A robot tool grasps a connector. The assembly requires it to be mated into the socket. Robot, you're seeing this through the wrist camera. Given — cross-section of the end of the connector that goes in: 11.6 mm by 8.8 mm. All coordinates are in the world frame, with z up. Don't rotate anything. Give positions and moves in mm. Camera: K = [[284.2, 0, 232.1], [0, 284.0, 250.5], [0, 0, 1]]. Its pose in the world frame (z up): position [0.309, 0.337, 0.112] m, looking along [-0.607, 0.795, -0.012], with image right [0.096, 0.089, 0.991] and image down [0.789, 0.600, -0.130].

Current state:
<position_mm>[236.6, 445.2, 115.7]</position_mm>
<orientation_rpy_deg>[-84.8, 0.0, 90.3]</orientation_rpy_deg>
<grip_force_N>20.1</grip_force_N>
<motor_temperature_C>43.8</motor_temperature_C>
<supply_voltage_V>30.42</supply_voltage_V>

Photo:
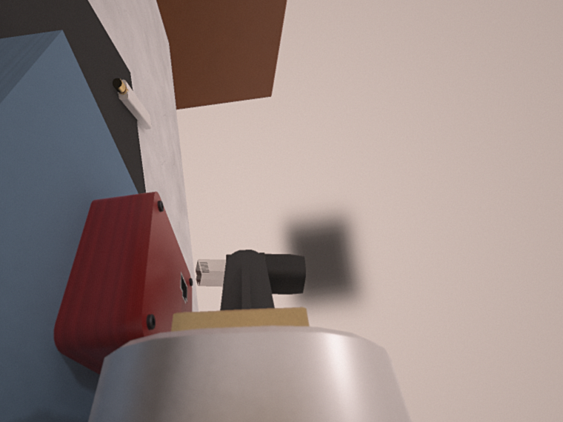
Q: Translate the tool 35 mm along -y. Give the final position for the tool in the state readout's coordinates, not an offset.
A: [236.6, 410.2, 115.7]
